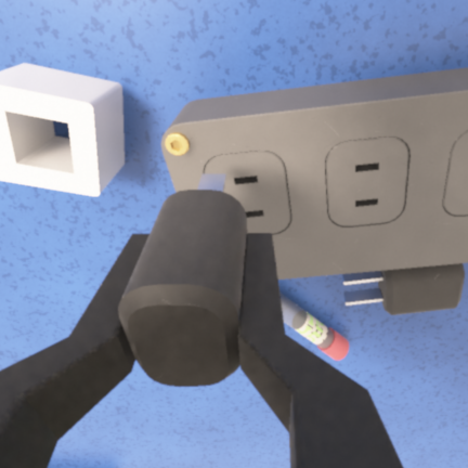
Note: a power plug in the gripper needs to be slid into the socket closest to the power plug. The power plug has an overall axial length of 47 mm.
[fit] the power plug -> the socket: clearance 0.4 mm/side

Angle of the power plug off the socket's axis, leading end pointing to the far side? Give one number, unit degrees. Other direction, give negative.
-1.6
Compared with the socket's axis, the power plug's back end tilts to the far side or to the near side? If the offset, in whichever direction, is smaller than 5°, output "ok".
ok
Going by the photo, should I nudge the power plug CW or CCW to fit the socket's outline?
Nudge it 7.8° CCW.
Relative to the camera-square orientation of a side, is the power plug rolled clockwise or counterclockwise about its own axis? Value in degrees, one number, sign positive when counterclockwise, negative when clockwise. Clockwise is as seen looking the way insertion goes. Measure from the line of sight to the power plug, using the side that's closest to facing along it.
15.1
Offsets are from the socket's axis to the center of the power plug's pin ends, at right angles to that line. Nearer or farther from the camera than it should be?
nearer
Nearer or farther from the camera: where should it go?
farther
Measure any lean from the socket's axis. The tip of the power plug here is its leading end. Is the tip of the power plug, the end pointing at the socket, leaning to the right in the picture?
No
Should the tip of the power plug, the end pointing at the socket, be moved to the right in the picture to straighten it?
Yes
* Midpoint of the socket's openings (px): (249, 197)
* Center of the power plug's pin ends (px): (216, 195)
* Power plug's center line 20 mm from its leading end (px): (205, 243)
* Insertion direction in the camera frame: [-0.01, -0.55, 0.84]
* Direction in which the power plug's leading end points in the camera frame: [-0.03, -0.57, 0.82]
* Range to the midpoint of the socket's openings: 11.0 cm
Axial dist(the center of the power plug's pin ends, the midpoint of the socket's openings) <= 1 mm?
No
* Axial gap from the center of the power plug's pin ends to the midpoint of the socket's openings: 10.2 mm
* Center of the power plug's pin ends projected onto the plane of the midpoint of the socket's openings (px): (221, 177)
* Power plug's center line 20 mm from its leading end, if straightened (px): (203, 240)
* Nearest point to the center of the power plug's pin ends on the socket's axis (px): (246, 216)
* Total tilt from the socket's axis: 2.3°
